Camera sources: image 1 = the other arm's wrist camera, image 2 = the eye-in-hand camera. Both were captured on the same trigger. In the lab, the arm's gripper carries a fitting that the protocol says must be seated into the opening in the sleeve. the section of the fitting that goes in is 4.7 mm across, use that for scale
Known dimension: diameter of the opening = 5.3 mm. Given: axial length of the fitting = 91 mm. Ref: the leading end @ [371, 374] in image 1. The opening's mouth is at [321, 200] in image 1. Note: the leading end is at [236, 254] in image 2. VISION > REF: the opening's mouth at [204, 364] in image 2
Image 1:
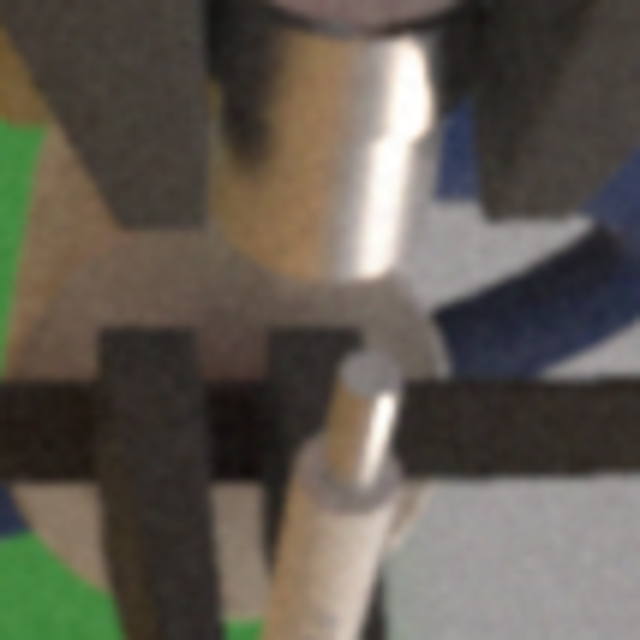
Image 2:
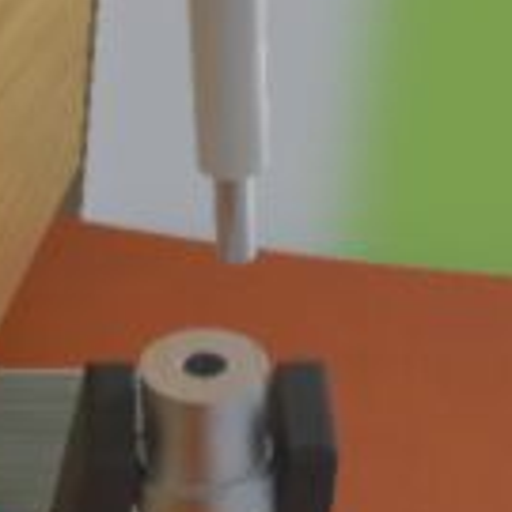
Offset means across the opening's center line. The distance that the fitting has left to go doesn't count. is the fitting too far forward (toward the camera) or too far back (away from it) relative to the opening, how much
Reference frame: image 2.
too far back, 6.7 mm
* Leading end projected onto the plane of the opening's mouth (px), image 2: [235, 332]

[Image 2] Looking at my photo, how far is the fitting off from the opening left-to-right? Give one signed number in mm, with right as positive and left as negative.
+3.8 mm

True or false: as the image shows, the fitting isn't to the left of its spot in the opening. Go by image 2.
True
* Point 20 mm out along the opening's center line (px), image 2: [202, 226]
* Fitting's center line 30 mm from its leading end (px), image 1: [321, 583]
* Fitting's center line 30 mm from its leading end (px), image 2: [226, 29]

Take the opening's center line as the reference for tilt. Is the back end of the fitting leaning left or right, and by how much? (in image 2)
Left, 2°

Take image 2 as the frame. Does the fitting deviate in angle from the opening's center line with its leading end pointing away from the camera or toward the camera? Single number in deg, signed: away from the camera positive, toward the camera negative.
1

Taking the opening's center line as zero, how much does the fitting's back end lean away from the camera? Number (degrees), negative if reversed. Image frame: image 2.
-1
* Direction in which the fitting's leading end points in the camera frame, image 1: [0.09, -0.72, -0.69]
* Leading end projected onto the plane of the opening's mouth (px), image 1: [390, 268]
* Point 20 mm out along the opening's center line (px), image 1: [299, 374]

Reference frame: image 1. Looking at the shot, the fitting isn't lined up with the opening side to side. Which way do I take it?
Left

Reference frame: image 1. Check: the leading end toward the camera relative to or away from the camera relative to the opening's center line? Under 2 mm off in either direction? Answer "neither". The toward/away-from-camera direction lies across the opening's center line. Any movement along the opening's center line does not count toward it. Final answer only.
Toward
